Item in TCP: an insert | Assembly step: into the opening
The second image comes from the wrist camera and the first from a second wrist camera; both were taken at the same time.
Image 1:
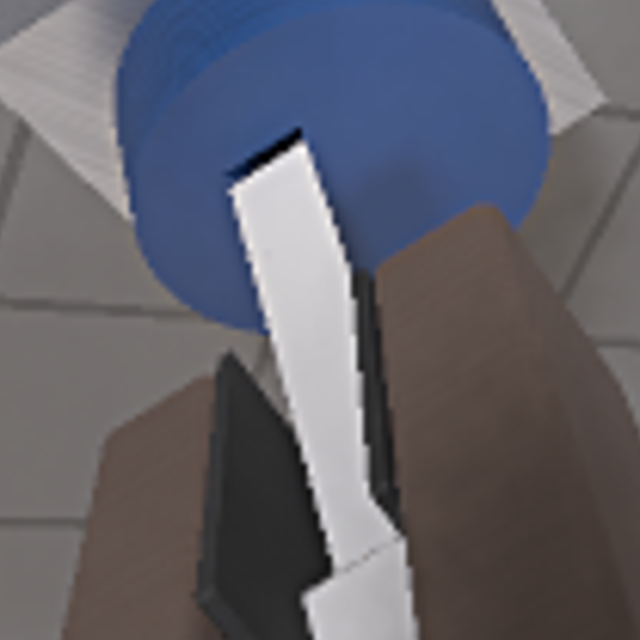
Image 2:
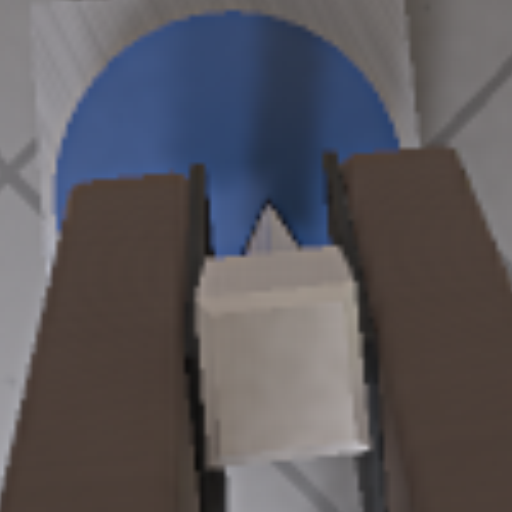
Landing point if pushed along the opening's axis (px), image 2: (271, 242)
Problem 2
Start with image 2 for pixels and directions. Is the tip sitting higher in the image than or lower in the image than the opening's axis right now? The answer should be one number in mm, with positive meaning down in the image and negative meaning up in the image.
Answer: 0.2
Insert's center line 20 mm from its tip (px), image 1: (329, 333)
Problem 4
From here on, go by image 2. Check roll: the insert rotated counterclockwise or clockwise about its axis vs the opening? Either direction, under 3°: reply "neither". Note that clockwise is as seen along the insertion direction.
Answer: neither
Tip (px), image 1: (280, 179)
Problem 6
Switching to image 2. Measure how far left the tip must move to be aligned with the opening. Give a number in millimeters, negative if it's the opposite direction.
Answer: 0.0
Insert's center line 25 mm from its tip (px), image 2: (274, 281)
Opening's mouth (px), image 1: (276, 165)
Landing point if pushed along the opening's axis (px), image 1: (276, 164)
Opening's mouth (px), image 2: (271, 240)
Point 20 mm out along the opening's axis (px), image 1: (324, 316)
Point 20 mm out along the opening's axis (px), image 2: (273, 267)
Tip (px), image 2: (271, 244)
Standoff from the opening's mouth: 2.2 mm
